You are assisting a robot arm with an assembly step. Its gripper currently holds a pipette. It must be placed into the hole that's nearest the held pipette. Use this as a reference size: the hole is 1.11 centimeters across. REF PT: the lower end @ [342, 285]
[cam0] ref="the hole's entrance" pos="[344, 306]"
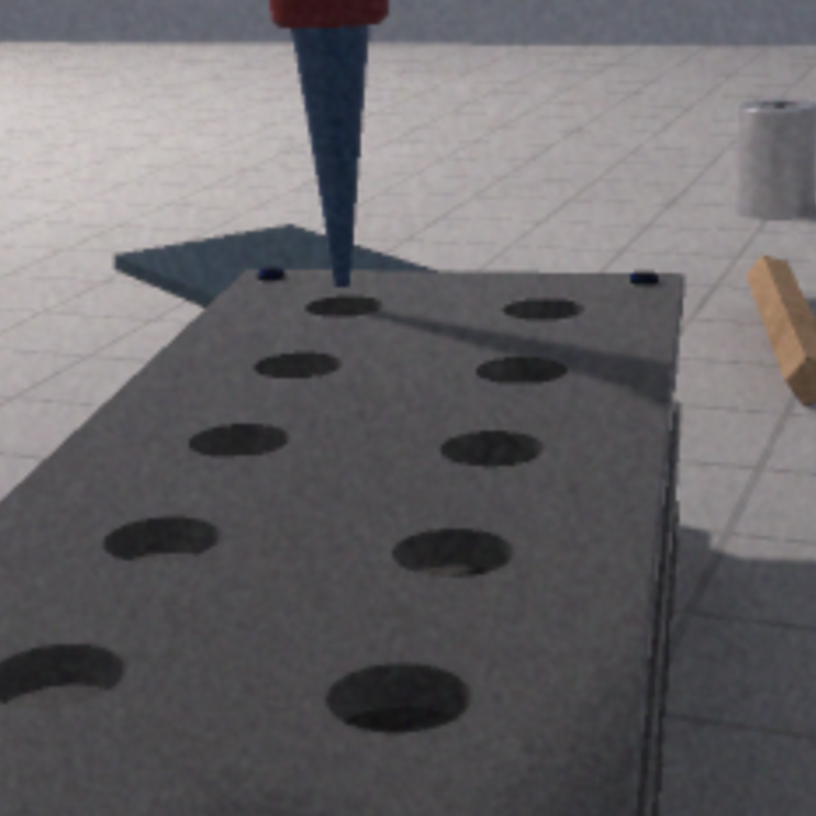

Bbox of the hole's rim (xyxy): [304, 296, 383, 317]
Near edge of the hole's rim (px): [344, 317]
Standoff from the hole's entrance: 2.9 mm
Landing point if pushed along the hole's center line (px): [343, 306]
